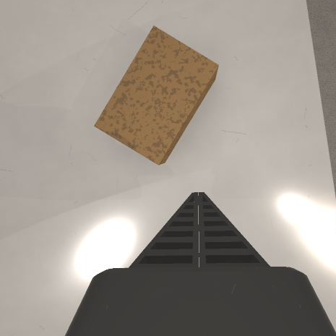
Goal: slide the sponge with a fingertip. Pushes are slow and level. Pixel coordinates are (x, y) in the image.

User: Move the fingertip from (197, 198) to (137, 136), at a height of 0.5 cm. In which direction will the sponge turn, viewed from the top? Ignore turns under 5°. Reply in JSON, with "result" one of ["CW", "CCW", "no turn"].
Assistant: {"result": "CW"}
